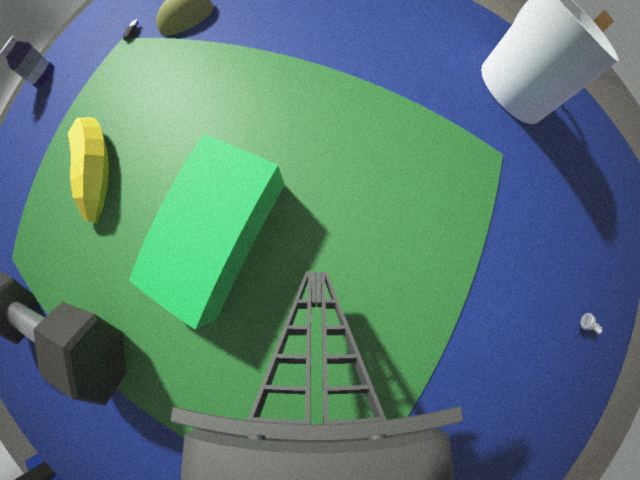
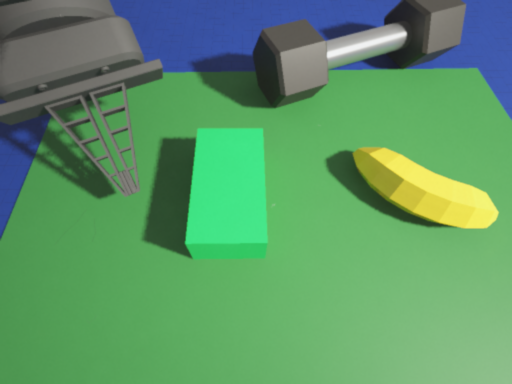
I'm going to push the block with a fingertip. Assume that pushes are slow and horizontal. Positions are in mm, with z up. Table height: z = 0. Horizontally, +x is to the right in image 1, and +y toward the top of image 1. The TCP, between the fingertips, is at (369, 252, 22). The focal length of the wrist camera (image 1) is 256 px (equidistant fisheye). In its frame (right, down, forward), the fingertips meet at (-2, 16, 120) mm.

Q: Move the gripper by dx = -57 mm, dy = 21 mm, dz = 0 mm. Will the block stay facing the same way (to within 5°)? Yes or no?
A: Yes

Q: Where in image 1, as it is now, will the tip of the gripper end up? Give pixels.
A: (205, 230)

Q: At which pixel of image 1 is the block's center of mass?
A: (205, 229)

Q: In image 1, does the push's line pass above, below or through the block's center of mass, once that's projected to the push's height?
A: Through it

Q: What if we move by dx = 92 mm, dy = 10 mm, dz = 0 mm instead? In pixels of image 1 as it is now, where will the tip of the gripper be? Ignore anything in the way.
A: (482, 251)

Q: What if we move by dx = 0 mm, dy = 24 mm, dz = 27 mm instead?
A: (316, 211)

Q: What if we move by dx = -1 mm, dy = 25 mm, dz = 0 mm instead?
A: (315, 223)

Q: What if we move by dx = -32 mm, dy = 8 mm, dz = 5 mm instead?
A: (246, 257)

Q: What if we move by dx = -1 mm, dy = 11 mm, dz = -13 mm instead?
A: (313, 253)

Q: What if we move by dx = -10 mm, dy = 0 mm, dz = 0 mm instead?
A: (295, 274)
